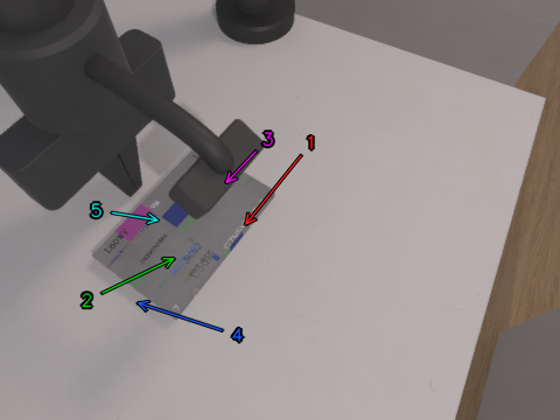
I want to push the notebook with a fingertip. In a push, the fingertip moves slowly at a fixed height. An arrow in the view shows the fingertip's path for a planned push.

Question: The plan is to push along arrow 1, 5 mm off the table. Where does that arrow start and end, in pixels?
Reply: From (301, 155) to (246, 223)

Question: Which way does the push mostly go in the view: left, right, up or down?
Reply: down

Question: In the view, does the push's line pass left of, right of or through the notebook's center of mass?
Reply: Right of it

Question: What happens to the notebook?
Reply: It slides, and turns clockwise by about 15° (seen from above).
